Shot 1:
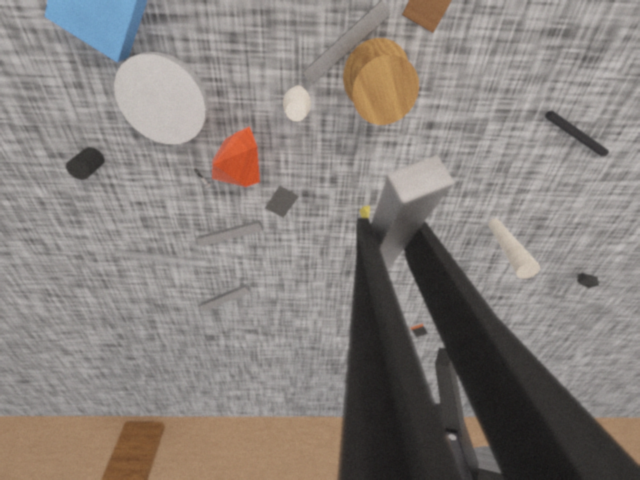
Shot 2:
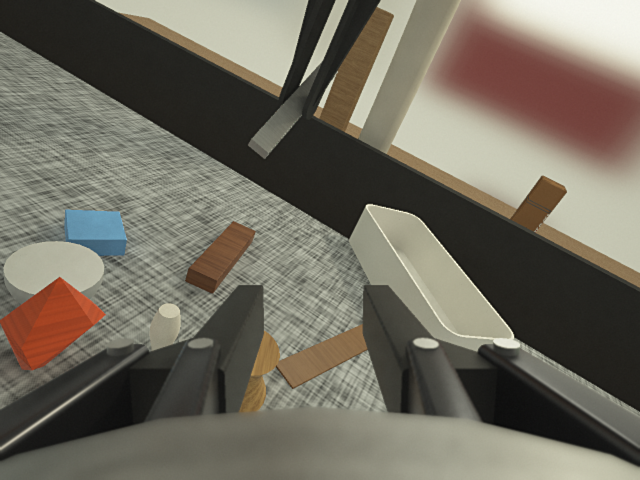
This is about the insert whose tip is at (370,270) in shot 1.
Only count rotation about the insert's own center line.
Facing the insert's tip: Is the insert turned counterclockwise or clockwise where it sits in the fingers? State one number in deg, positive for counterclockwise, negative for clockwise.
-21
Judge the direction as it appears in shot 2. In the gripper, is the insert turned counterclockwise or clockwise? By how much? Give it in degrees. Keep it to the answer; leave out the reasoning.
21 deg clockwise
